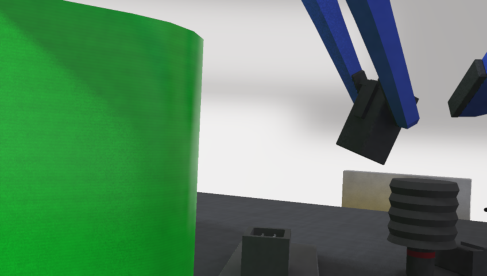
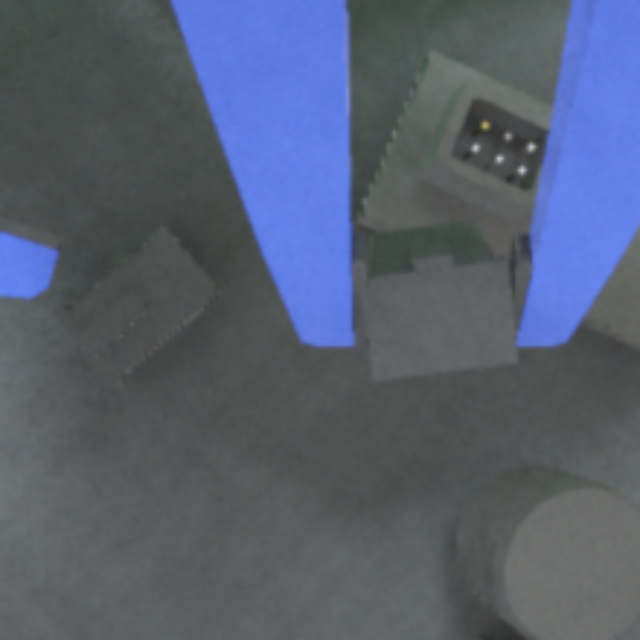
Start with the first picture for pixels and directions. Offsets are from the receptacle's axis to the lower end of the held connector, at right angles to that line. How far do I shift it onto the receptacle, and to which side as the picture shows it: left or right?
28 mm to the left

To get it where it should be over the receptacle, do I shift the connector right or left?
left

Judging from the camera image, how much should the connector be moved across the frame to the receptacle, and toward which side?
28 mm toward the left

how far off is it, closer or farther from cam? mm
closer, 8 mm

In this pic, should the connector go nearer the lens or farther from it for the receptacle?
Farther

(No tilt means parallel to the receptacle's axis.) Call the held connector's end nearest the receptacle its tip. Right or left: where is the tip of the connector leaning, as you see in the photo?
left
